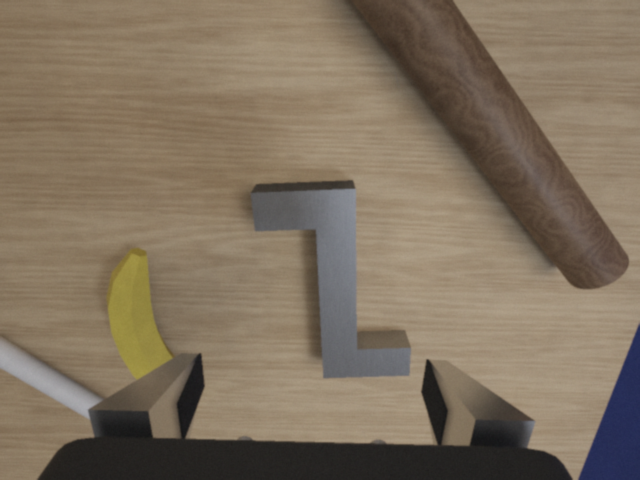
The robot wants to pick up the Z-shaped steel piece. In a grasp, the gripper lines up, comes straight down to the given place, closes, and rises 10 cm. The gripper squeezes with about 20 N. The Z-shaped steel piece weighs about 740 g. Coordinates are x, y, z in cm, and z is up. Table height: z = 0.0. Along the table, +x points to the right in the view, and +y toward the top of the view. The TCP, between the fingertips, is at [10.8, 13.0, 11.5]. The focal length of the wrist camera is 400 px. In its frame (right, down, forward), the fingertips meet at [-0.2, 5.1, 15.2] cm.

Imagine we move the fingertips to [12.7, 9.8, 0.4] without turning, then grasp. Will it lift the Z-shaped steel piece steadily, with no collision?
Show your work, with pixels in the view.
Open fingertips: [282, 294] and [408, 298]
Their height above the table: 0.4 cm
Way in: clear.
The fingers overlap it by 1.6 cm from their tips.
Width at the pads: 2.4 cm
Once gripped, the pads press on it about 5° from head-on.
Weight: about 740 g
Center of mass: [337, 285], 1.2 cm horizontally from the middle of where it's gripped
The pads can hold that.
Answer: Yes.

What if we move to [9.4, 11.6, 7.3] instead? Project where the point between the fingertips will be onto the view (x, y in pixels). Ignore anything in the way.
[288, 335]

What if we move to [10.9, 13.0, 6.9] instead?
[317, 307]

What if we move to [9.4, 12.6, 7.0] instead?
[288, 315]
